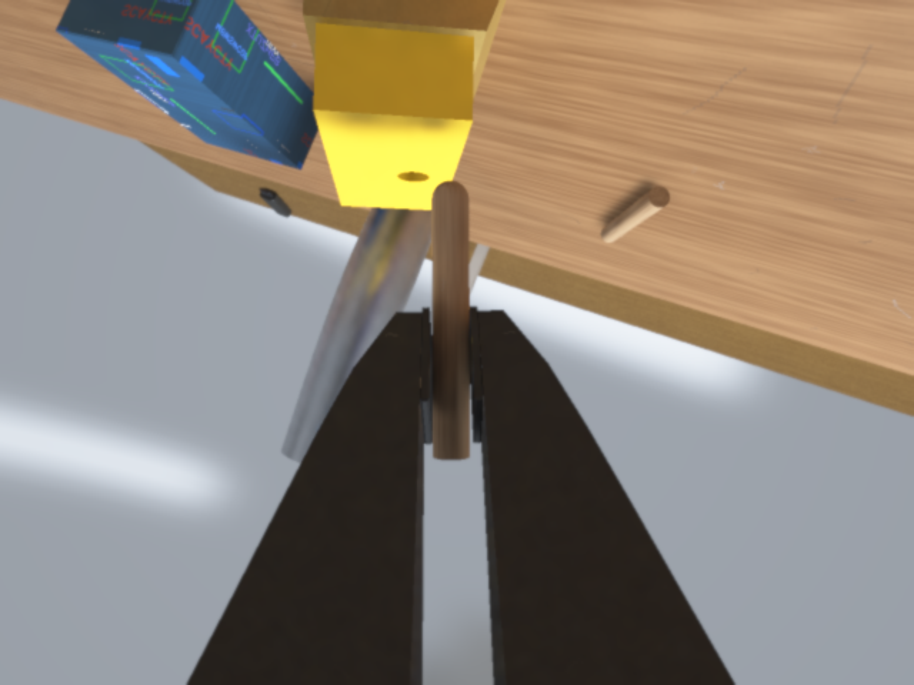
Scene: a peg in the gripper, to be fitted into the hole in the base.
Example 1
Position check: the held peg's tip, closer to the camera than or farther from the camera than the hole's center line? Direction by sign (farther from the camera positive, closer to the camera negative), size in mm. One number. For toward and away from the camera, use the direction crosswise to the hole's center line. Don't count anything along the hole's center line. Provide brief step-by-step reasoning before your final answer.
Leading end at (450, 181), hole at (413, 176)
Gap along the axis ≈ 9.9 mm
Pushed straight in, it lands at (451, 125)
Its miss has a component of 51.9 px closer to the camera
Scale that way ≈ 1.81 px/mm
Offset = 51.9 / 1.81 = 28.7 mm
Answer: -28.7
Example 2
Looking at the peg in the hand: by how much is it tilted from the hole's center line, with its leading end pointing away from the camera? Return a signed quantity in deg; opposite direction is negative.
-2
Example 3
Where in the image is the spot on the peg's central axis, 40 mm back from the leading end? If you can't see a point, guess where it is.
(451, 408)
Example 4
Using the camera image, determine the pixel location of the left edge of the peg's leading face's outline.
(441, 181)
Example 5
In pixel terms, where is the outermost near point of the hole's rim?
(413, 171)
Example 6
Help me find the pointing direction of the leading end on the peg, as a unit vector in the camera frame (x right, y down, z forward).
[0.00, -1.00, -0.01]
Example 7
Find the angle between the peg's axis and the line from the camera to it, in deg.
75°
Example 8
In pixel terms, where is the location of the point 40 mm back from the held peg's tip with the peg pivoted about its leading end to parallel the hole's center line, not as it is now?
(445, 409)
